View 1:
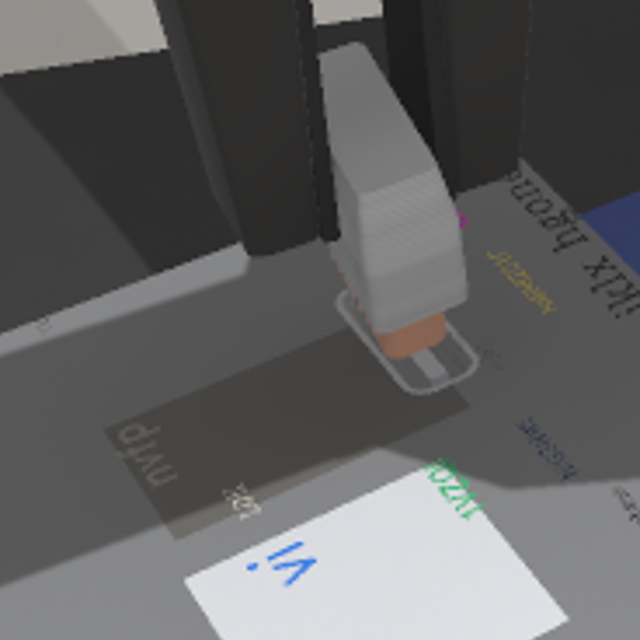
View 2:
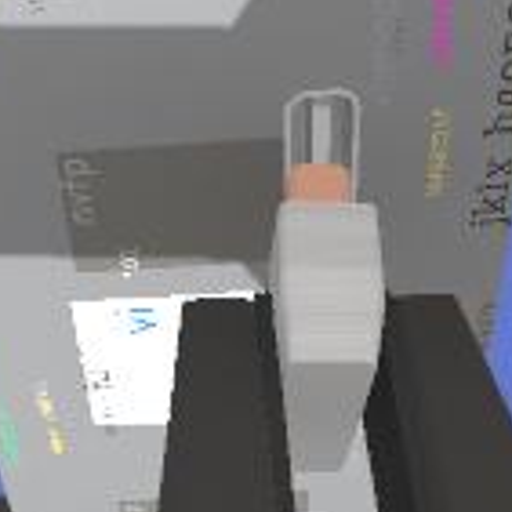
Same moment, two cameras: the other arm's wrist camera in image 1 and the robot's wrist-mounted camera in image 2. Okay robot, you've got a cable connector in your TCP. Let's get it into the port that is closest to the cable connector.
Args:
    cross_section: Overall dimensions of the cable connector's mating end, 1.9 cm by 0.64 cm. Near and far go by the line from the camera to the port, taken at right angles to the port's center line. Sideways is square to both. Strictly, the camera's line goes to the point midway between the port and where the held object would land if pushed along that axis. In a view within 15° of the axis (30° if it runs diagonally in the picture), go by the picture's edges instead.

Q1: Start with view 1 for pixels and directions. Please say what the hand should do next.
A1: Tilt the cable connector's rear end 8 degrees away from the camera, pivoting on its leading end. Roll it 5 degrees counterclockwise, as seen from its rear end. Move the cable connector 1.4 mm right and 2.4 mm away from the camera. Then slide it straight in.
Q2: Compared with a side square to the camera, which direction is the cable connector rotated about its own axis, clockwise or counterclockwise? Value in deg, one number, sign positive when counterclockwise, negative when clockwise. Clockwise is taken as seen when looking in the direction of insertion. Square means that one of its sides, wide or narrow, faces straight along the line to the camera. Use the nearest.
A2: 14
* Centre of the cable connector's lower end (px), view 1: [387, 292]
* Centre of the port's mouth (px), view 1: [406, 331]
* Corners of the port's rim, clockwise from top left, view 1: [335, 297], [396, 272], [479, 367], [416, 395]
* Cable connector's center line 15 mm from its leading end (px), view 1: [371, 187]
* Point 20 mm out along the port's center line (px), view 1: [389, 177]
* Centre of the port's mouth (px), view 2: [321, 164]
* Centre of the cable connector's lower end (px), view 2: [310, 222]
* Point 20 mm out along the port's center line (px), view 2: [346, 293]
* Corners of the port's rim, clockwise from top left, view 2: [291, 97], [354, 93], [349, 225], [291, 230]
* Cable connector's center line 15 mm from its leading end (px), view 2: [315, 336]
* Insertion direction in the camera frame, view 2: [0.01, -0.55, 0.83]
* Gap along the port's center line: 7.4 mm
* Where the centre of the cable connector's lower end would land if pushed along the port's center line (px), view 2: [302, 177]
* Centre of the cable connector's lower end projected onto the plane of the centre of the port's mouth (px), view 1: [393, 348]
